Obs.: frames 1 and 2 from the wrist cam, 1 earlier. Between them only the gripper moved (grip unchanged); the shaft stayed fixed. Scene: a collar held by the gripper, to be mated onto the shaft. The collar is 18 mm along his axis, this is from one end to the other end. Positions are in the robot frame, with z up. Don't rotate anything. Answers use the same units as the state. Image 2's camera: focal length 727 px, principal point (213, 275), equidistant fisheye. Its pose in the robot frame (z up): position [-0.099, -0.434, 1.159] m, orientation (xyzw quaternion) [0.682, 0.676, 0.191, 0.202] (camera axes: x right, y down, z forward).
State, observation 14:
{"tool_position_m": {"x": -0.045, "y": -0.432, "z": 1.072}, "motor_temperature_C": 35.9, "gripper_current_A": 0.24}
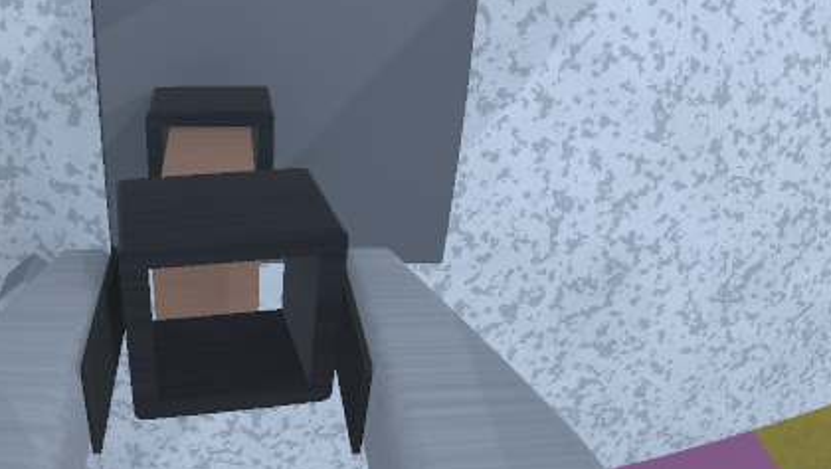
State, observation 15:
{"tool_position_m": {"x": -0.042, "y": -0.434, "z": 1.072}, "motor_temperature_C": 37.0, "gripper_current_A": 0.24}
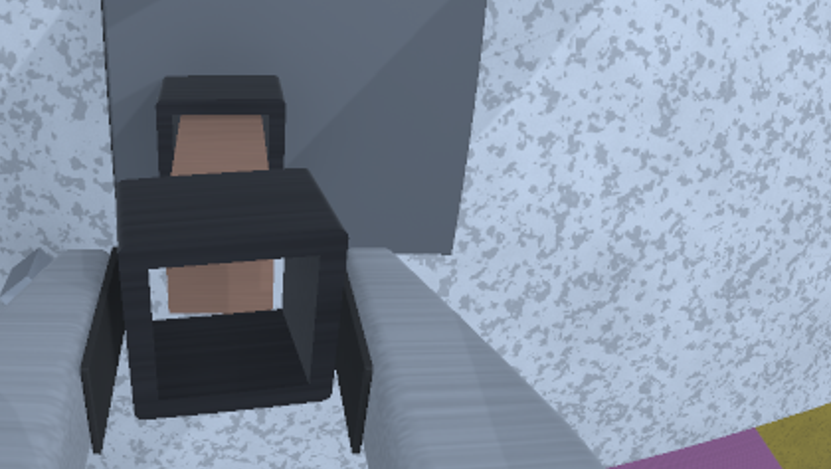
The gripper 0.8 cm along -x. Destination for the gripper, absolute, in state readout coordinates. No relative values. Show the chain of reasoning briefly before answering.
Now at {"x": -0.042, "y": -0.434, "z": 1.072}
Move by {"x": -0.008, "y": 0.000, "z": 0.000}
x: -0.042 - 0.008 = -0.050
y: -0.434 + 0.000 = -0.434
z: 1.072 + 0.000 = 1.072
=> {"x": -0.050, "y": -0.434, "z": 1.072}
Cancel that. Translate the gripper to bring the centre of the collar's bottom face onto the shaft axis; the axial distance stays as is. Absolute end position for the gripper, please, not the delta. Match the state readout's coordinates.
{"x": -0.034, "y": -0.433, "z": 1.072}
